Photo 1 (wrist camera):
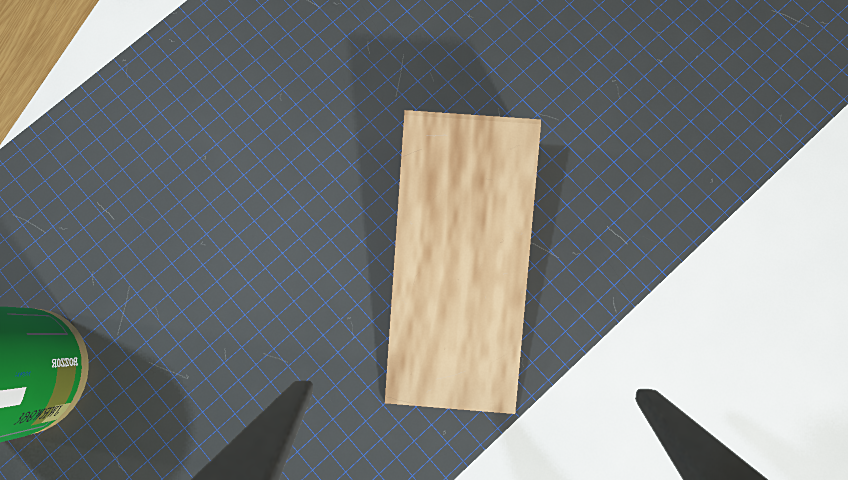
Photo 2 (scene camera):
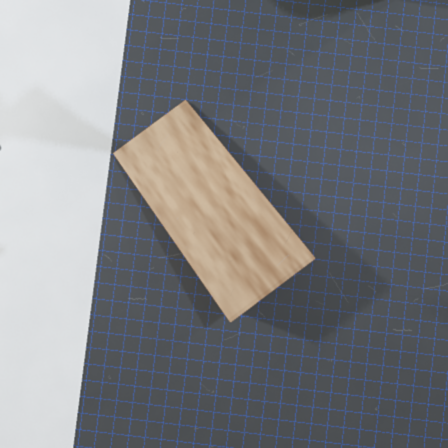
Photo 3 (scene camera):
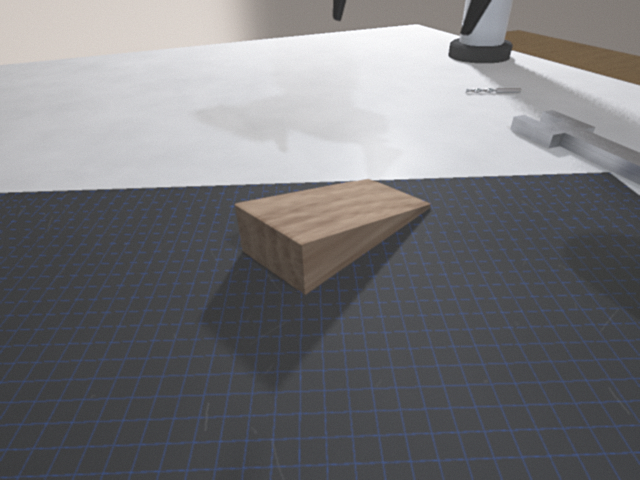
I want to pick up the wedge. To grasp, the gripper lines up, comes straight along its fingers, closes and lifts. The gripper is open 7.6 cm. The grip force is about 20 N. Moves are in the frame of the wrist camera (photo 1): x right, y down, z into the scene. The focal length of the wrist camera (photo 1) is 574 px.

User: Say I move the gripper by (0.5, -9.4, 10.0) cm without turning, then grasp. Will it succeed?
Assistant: No.

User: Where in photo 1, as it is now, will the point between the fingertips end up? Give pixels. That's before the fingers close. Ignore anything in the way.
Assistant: (464, 97)

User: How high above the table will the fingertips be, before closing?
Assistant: 2.6 cm
